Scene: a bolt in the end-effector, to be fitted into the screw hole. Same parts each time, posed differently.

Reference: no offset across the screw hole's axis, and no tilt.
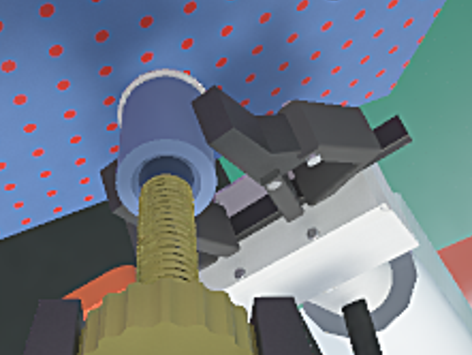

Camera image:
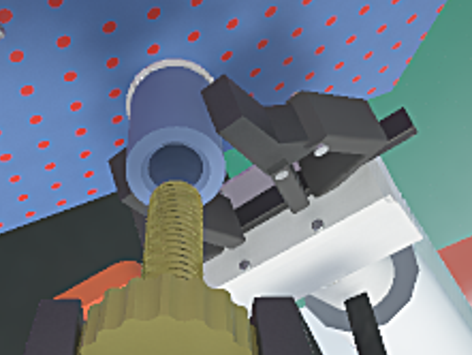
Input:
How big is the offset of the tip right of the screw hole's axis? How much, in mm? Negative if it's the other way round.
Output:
-0.2
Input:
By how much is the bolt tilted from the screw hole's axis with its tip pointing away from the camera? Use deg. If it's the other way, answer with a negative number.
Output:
3
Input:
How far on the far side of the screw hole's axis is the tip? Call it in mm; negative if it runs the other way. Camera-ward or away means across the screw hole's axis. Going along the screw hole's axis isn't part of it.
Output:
3.9
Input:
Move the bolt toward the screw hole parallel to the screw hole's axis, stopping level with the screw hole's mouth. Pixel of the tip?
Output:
[175, 183]

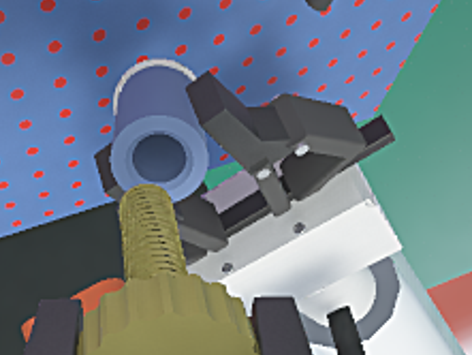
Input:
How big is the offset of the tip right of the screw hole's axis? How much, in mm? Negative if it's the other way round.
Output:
-3.8
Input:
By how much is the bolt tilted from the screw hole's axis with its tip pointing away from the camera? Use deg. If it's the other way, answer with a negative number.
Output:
0
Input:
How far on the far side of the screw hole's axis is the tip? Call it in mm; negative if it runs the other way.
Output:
6.0
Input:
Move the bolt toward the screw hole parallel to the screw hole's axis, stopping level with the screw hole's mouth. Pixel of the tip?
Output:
[146, 179]

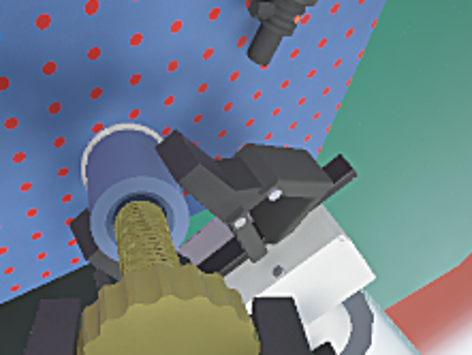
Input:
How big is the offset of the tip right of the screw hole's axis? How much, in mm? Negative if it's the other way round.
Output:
-0.1
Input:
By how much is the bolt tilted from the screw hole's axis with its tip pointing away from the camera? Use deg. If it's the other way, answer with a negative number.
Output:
1
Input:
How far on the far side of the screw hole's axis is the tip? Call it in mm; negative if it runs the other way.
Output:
-0.1
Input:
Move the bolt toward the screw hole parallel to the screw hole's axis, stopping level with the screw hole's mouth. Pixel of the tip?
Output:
[140, 223]

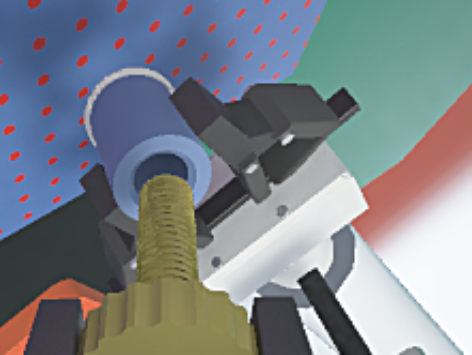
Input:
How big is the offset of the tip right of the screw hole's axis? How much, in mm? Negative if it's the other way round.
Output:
-0.8
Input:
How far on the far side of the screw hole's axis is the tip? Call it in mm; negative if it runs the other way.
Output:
1.8
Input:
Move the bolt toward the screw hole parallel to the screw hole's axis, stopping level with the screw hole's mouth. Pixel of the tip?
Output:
[162, 187]

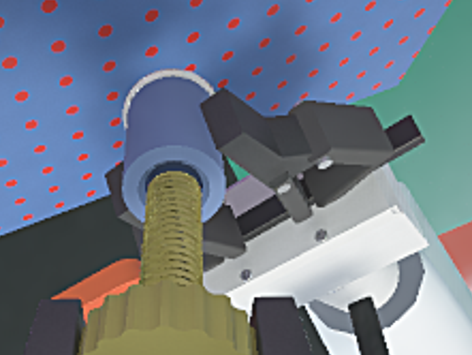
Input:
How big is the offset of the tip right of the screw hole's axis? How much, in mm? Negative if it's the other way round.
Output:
0.1
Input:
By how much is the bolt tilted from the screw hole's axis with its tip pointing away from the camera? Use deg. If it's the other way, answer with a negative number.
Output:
0
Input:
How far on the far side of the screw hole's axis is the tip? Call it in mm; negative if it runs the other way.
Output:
0.1
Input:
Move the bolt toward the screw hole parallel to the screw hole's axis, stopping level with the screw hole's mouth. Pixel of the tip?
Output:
[174, 191]

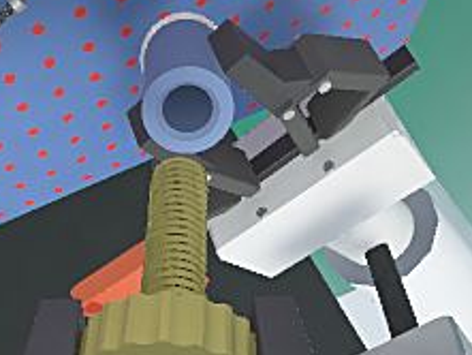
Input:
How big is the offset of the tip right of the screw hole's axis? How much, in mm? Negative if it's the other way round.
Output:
-3.3
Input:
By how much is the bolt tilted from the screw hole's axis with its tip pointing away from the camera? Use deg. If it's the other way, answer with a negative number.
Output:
-8
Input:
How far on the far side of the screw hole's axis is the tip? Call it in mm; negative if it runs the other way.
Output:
0.2
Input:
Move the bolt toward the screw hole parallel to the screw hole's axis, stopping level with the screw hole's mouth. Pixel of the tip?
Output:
[177, 113]

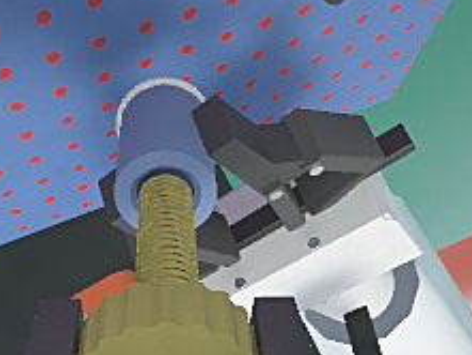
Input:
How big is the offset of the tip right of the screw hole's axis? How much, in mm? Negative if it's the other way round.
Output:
0.0
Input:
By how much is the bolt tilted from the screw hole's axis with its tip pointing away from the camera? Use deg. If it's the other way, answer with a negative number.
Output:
0
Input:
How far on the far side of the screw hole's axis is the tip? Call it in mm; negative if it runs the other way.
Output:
-0.1
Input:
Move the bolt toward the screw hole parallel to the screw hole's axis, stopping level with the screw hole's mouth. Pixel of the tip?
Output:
[165, 195]
